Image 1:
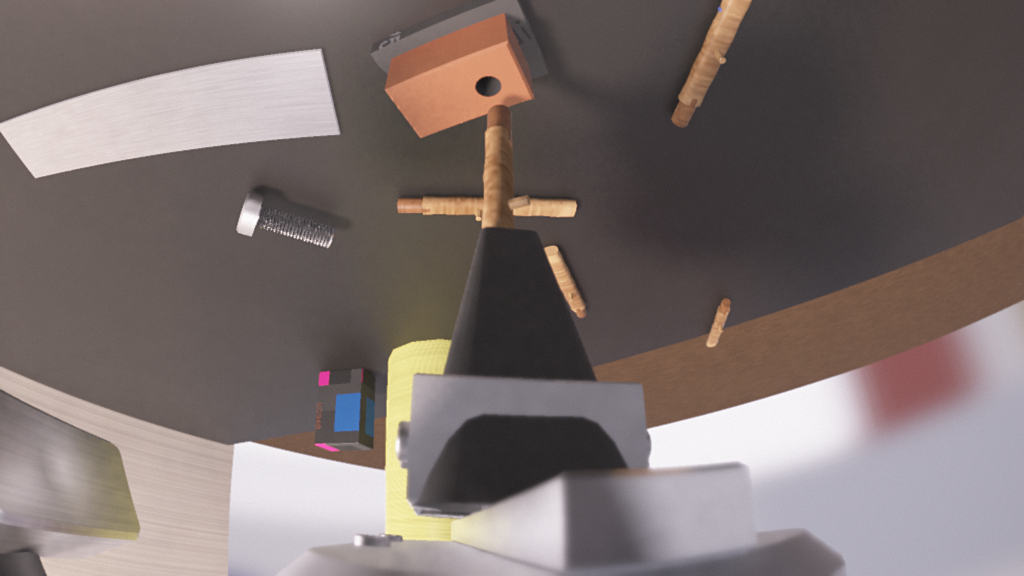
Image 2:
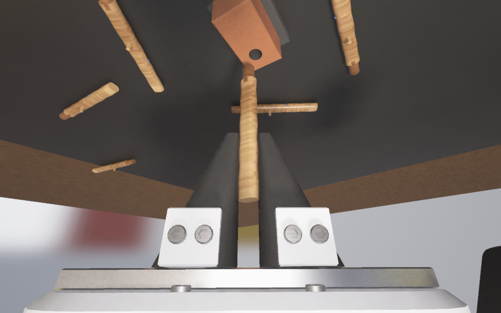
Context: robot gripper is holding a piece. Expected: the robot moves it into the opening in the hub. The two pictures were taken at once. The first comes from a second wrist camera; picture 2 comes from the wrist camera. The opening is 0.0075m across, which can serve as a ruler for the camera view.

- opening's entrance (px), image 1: (488, 86)
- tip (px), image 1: (499, 112)
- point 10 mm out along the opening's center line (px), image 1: (489, 108)
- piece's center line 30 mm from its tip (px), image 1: (498, 193)
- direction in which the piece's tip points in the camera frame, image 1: [0.00, -0.87, 0.49]
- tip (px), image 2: (248, 68)
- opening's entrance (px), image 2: (255, 54)
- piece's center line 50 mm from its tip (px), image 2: (248, 142)
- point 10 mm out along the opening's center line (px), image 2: (256, 67)
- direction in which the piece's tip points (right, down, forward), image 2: [0.00, -0.87, 0.49]
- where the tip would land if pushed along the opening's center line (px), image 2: (248, 59)
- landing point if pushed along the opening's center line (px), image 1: (498, 98)

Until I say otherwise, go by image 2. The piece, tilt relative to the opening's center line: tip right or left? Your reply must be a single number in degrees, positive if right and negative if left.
0.7

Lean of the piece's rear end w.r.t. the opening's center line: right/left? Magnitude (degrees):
left, 0.7°

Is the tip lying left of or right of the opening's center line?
left

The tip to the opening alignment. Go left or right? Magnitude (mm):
right, 4 mm

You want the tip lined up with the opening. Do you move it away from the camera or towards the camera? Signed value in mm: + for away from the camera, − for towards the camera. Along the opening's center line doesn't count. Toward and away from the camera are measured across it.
-3

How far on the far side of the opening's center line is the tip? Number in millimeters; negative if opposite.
3

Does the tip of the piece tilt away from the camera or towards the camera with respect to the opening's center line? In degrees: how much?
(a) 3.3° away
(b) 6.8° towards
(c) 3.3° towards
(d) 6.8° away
a

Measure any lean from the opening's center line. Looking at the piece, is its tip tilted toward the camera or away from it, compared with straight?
away

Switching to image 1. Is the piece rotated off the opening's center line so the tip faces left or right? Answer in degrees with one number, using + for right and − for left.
3.4

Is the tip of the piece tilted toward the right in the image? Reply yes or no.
yes
